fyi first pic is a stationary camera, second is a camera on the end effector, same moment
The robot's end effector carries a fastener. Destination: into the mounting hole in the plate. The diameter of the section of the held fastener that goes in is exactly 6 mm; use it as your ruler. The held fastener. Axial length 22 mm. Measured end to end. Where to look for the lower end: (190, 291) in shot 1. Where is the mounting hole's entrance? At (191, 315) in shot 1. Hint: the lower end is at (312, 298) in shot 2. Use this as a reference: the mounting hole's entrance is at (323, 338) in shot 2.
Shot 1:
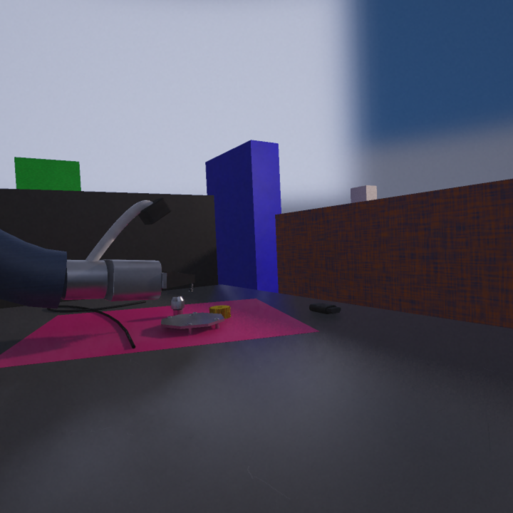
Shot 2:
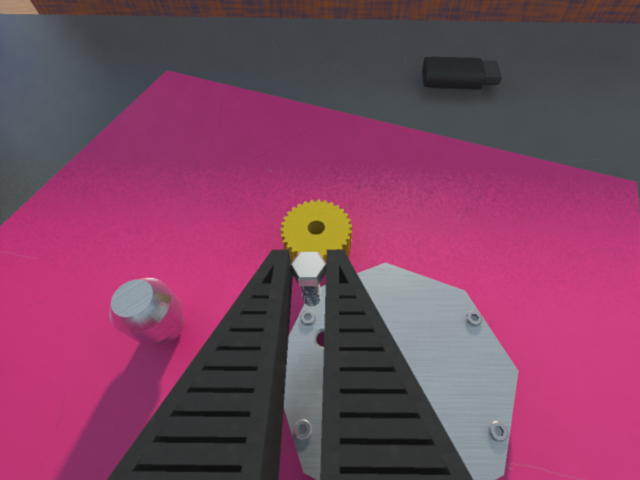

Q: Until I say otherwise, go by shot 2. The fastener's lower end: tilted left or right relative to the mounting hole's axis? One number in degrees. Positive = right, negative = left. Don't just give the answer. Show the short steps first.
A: Lower end at (312, 298)
20 mm back along its center line: (308, 268)
If it were straight, that would be at (307, 271)
The difference has a component of 1.3 px right
At about 3.46 px/mm, that's 1.3 / 3.46 = 0.4 mm
Its upper end leans asin(0.4 / 20) = 1° that way, so its lower end points left
Answer: -1

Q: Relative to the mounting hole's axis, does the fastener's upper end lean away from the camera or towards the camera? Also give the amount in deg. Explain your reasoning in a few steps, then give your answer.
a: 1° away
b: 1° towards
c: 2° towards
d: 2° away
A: If it were straight, the fastener would be seen about 24° from end-on
It's seen about 26° from end-on
Its upper end leans 26 - 24 = 2° away from the camera, so its lower end points towards the camera
Answer: d

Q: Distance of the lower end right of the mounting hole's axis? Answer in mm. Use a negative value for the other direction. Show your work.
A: Lower end at (312, 298), mounting hole at (323, 338)
Gap along the axis ≈ 36.9 mm
Pushed straight in, it lands at (317, 333)
Its miss has a component of 6.0 px left
Scale that way ≈ 2.38 px/mm
Offset = 6.0 / 2.38 = 2.5 mm
Answer: -2.5

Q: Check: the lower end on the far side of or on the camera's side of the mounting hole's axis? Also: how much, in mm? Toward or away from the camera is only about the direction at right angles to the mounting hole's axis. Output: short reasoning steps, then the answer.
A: Shot 2: lower end at (312, 298), mounting hole at (323, 338)
Shot 1: lower end at (190, 291), mounting hole at (191, 315)
Let g be the gap along the axis, d the offset away from shot 2's camera, and s the offset to the right in shot 2
s ≈ -2.5 mm
In shot 2 it looks 13.2 mm out along the axis: 0.3 g + 0.95 d + 0.03 s = 13.2
In shot 1 it looks 36.9 mm out along the axis: 0.98 g + 0.1 d - 0.15 s = 36.9
Solving: g = 37.0 mm, d = 2.3 mm
Answer: Far side, 2.3 mm
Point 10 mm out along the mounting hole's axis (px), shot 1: (191, 308)
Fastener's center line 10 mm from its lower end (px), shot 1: (190, 285)
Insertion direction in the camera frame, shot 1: [0.05, 1.00, 0.04]
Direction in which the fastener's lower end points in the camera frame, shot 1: [0.00, 1.00, 0.02]
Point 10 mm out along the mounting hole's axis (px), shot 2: (323, 330)
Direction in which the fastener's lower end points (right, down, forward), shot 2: [0.00, 0.57, 0.82]
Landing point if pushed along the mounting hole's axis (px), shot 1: (192, 314)

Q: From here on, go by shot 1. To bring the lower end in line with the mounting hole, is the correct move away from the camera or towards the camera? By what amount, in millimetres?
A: Towards, 3.4 mm

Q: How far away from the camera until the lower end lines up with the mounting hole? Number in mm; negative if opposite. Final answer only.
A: -3.4
